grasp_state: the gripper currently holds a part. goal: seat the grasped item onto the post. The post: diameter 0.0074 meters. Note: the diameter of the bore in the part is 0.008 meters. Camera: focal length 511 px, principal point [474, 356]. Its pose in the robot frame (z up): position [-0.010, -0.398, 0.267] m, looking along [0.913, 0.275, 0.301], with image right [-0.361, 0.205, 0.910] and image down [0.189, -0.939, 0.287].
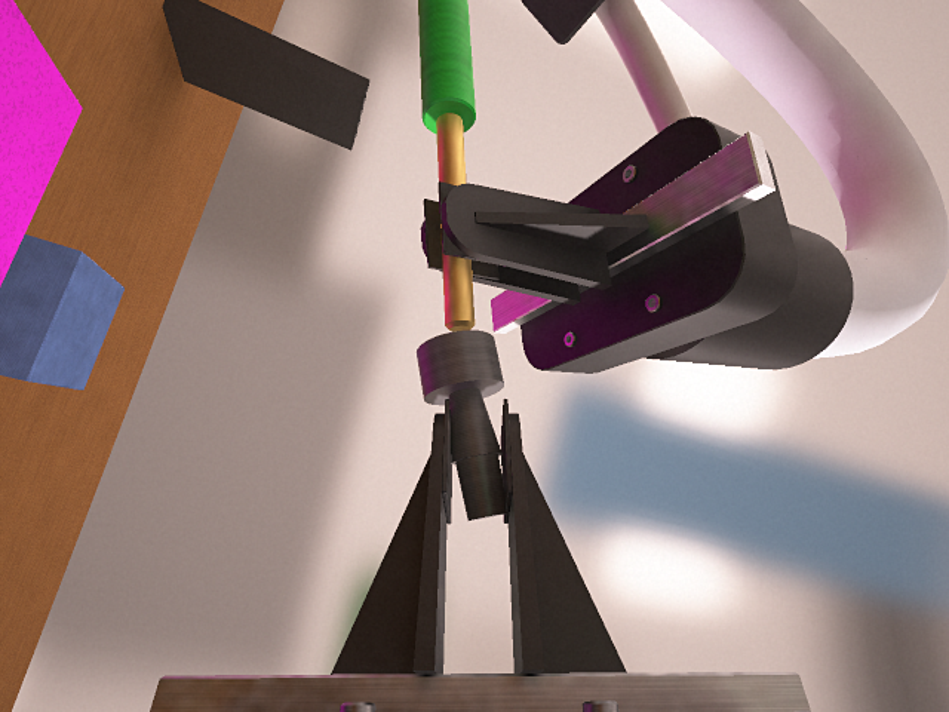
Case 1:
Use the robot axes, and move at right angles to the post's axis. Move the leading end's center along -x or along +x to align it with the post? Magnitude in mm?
-x, 1.8 mm
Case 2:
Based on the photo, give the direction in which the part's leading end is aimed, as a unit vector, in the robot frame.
[0.19, 0.92, -0.34]
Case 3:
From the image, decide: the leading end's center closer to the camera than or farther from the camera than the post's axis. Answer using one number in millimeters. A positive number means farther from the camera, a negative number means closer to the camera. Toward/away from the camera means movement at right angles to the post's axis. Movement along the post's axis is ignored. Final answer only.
1.4
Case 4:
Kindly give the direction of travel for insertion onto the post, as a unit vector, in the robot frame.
[0.09, 0.97, -0.25]
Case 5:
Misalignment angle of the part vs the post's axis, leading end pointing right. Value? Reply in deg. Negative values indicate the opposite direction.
-7
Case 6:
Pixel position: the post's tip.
[460, 329]
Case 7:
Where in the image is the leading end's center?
[455, 345]
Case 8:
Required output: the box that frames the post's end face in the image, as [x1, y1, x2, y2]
[449, 325, 470, 332]
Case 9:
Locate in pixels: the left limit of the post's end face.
[449, 329]
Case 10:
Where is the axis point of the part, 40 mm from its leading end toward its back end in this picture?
[487, 514]
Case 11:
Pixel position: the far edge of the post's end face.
[460, 332]
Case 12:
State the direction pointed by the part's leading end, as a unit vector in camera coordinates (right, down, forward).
[-0.19, -0.93, 0.32]
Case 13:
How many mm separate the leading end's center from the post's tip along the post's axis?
3.7 mm
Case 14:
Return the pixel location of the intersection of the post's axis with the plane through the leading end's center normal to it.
[461, 343]
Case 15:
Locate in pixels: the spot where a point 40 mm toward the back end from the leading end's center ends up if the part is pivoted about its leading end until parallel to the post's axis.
[463, 517]
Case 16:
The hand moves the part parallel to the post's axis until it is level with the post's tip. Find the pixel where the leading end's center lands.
[454, 331]
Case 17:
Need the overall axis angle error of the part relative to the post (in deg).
8°
